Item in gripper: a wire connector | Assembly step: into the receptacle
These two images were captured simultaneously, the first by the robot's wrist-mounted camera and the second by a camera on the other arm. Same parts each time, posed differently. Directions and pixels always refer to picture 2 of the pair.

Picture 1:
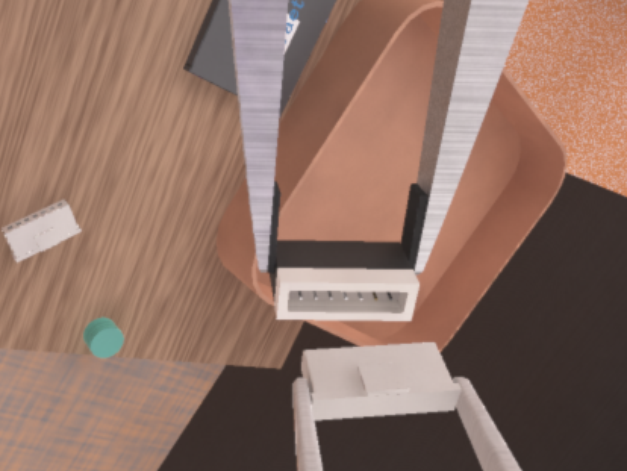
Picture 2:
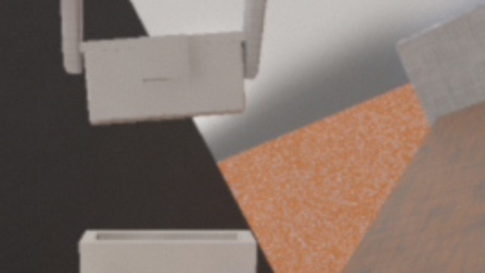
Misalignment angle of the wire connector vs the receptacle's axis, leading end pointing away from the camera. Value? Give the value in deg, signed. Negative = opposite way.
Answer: -8
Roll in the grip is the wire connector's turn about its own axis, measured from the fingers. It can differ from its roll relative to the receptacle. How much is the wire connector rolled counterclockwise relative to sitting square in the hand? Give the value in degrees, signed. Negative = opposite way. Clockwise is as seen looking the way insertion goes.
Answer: -1
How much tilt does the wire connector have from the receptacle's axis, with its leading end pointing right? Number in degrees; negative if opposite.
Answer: 4

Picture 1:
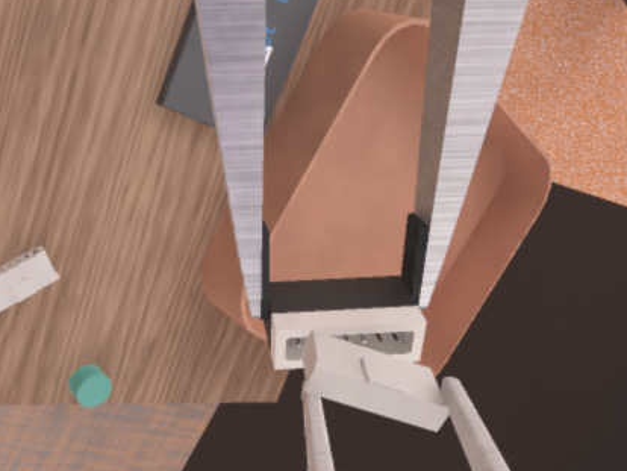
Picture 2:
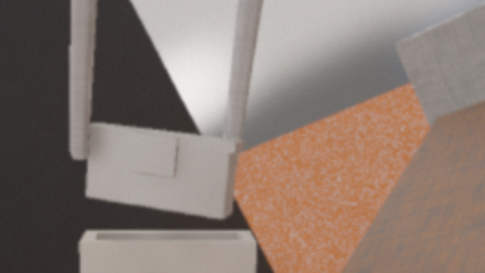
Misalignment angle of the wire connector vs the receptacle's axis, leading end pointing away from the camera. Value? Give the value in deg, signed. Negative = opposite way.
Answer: 2
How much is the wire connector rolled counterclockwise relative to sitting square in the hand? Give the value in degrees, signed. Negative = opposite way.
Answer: -21
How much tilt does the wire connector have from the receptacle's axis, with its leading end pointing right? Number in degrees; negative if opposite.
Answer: -5

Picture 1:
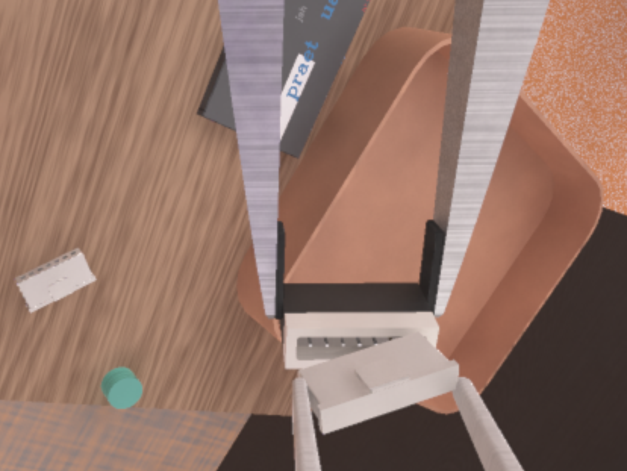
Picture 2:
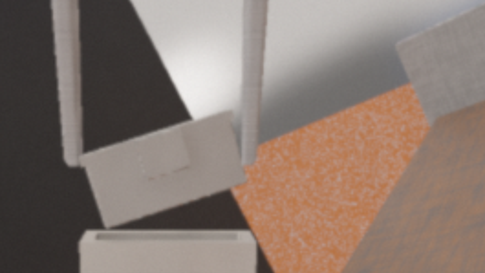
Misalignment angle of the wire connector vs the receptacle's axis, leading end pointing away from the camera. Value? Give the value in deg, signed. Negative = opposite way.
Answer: 0
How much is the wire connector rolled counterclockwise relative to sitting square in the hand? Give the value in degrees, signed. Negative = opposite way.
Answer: 9
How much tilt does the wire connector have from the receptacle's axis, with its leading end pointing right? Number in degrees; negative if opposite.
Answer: 17
